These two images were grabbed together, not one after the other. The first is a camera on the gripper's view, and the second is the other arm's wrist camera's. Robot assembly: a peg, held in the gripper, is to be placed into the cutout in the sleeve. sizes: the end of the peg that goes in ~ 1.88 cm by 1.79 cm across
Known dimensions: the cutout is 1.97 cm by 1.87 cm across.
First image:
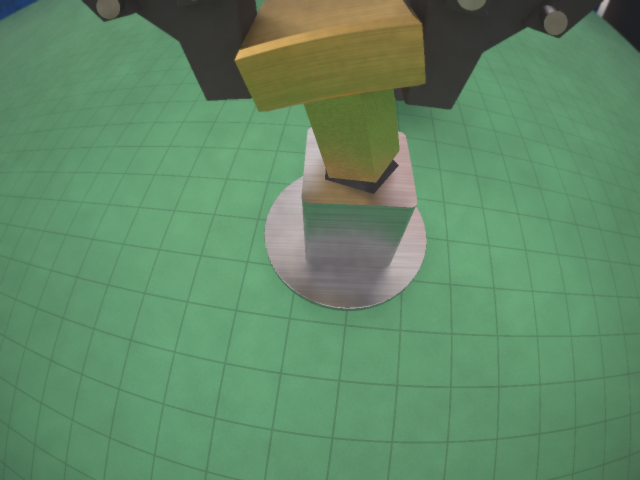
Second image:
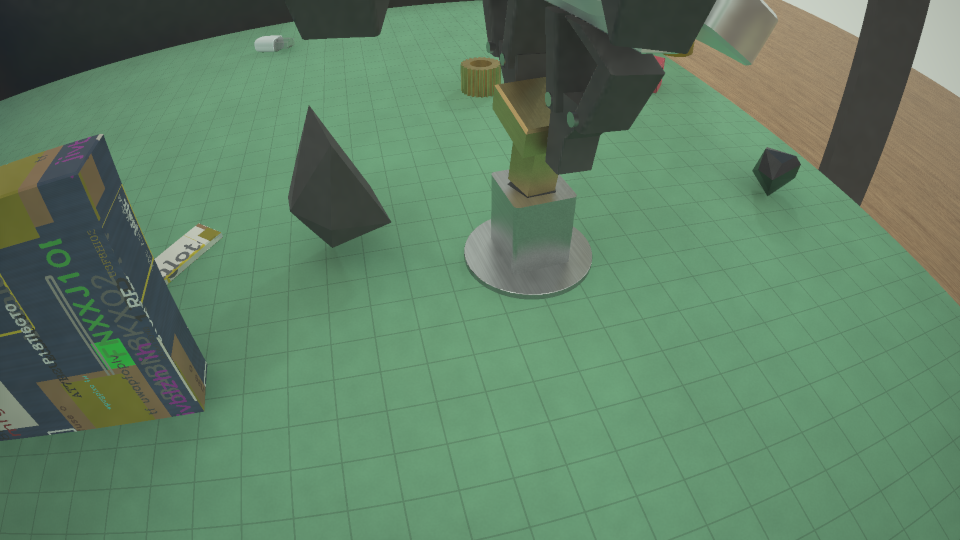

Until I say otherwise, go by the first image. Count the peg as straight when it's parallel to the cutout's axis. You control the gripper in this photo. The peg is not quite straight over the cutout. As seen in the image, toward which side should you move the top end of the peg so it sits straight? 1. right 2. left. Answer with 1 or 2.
1
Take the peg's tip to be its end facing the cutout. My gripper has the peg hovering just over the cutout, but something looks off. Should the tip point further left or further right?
Further left.
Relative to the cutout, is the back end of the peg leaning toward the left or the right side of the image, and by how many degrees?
Toward the left side, 14 degrees
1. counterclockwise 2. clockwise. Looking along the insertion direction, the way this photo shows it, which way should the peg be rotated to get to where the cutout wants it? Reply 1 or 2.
2
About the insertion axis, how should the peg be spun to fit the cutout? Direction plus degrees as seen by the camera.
CW 2°
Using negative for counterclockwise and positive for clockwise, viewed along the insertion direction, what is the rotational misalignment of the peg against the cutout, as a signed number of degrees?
-2°
